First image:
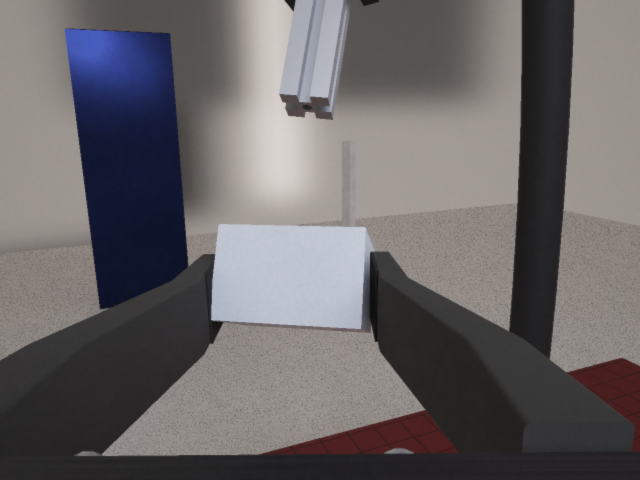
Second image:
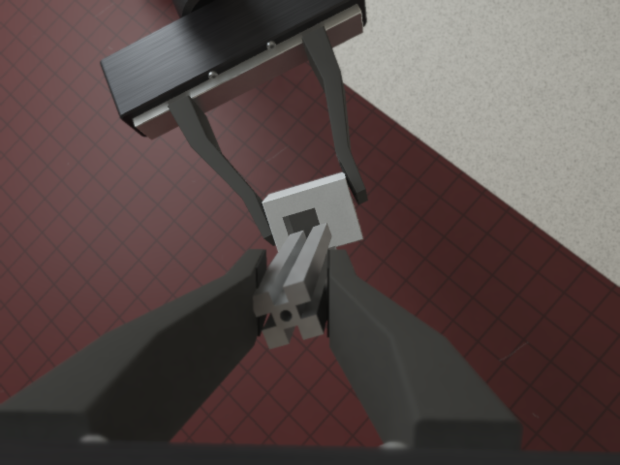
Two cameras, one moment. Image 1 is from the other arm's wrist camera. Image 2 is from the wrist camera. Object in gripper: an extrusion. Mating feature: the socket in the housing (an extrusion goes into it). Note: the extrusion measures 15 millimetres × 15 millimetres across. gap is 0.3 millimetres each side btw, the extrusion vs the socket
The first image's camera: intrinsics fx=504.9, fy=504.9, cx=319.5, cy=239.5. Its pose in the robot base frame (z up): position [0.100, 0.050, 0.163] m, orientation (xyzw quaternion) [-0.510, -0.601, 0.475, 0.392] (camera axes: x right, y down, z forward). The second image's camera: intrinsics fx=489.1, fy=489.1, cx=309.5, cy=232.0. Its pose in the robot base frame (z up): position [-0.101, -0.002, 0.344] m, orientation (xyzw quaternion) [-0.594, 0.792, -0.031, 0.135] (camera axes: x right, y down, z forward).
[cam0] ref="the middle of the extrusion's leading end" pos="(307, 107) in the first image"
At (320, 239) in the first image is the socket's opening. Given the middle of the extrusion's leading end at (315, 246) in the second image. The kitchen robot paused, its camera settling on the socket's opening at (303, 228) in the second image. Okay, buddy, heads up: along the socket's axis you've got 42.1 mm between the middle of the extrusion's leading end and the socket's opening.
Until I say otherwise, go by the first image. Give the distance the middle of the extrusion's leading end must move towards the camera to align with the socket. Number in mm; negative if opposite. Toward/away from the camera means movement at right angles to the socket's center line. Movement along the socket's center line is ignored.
1.6

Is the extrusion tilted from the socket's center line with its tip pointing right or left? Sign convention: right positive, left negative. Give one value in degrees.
-5

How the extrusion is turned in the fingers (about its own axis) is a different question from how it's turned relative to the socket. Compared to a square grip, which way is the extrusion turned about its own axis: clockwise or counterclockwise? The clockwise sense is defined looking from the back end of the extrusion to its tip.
Counterclockwise

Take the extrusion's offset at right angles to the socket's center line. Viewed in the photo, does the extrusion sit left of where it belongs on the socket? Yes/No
Yes

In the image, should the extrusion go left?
No

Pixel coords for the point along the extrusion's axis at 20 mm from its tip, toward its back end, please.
(316, 49)

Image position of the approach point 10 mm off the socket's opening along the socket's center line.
(323, 206)

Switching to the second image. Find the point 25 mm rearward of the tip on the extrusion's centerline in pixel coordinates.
(306, 267)

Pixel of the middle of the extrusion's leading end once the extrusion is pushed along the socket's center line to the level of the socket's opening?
(318, 224)

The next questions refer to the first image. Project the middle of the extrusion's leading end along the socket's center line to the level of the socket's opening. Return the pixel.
(297, 238)

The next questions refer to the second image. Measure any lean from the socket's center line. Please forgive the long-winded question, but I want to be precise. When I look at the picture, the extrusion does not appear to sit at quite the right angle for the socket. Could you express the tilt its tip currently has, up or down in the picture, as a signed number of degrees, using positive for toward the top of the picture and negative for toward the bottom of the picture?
+2°

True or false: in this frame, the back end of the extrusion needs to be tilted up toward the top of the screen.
True

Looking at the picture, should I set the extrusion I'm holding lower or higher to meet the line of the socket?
lower

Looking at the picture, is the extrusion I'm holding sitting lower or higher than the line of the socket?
higher
